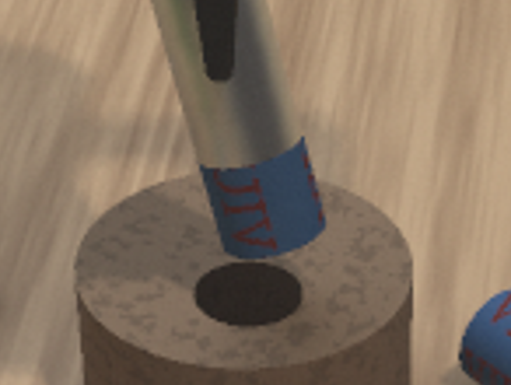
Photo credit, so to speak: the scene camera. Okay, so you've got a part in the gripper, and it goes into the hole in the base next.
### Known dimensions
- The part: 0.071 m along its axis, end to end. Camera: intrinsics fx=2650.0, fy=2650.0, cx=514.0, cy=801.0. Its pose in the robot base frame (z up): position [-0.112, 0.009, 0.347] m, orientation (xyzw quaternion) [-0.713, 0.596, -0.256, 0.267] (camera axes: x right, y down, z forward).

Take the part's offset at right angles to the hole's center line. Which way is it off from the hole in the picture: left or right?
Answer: Right
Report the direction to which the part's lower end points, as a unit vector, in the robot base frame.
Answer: [-0.14, -0.27, -0.95]
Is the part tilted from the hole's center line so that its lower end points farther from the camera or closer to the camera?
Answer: closer
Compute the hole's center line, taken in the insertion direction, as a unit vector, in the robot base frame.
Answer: [0.00, 0.00, -1.00]
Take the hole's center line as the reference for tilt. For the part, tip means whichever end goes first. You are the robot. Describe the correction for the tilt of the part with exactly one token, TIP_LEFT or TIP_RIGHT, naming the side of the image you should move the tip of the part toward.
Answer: TIP_LEFT
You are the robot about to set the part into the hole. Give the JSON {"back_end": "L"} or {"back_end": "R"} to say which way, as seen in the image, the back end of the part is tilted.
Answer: {"back_end": "L"}
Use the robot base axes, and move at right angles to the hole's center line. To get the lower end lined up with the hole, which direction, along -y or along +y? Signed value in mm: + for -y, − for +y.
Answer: -5.5
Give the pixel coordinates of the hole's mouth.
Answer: (248, 293)
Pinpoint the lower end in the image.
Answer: (275, 235)
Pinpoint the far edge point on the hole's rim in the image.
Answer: (247, 261)
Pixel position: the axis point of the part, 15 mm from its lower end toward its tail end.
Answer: (255, 164)
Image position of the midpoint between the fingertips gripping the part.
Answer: (221, 27)
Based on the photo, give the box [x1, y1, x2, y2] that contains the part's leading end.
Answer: [223, 211, 326, 260]
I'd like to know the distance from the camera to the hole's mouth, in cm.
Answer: 54.3 cm
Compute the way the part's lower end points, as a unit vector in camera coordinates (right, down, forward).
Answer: [0.20, 0.79, 0.58]
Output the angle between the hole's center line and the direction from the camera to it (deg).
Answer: 54
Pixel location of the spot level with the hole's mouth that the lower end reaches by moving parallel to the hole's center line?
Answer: (276, 294)
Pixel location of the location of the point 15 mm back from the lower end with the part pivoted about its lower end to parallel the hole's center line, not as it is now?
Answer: (273, 170)
